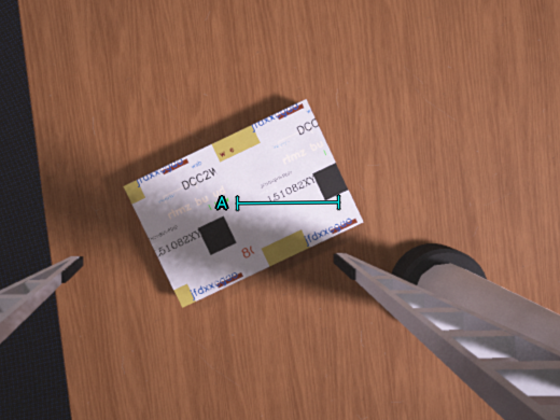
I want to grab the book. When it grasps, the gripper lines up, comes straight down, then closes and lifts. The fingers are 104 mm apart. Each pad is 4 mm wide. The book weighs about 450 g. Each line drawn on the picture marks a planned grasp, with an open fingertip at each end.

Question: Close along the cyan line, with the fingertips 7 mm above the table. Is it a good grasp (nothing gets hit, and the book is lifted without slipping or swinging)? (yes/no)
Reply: no
